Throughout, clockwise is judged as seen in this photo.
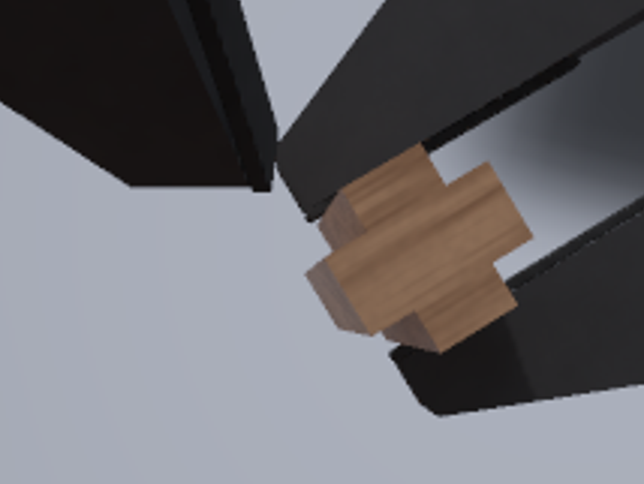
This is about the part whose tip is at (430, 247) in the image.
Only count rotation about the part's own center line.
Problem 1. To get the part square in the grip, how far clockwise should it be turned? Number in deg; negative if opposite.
0.0
